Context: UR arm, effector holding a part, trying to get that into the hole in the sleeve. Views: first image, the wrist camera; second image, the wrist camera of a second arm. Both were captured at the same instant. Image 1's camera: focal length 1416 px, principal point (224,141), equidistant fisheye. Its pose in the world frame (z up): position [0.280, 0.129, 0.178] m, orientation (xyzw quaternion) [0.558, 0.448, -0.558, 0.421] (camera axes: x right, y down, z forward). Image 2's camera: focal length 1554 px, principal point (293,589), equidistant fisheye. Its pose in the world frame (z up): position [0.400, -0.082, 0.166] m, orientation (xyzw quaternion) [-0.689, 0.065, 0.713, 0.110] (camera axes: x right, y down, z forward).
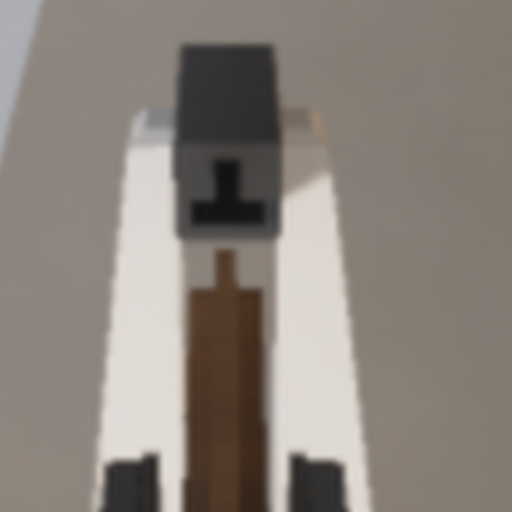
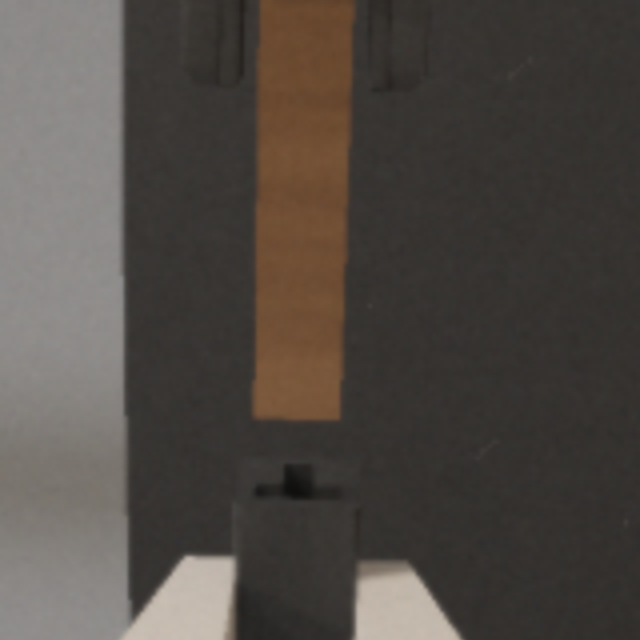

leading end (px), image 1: (225,279)
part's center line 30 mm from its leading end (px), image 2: (304,105)
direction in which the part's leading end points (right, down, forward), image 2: [-0.02, 0.86, 0.50]
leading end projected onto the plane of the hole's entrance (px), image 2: (295,500)
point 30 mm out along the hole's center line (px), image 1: (228,346)
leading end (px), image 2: (298,402)
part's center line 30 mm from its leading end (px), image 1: (225,465)

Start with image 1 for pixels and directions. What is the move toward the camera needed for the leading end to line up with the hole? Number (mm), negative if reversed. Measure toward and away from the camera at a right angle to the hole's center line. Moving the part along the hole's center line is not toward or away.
4.8

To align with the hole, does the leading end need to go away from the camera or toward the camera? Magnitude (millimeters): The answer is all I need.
toward, 4.8 mm
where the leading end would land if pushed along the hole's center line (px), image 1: (225,229)
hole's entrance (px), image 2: (298,481)
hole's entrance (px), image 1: (227,193)

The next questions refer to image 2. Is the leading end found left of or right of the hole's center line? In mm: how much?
left, 0.3 mm

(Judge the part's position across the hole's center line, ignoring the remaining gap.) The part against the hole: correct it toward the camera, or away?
away

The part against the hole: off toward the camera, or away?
toward the camera
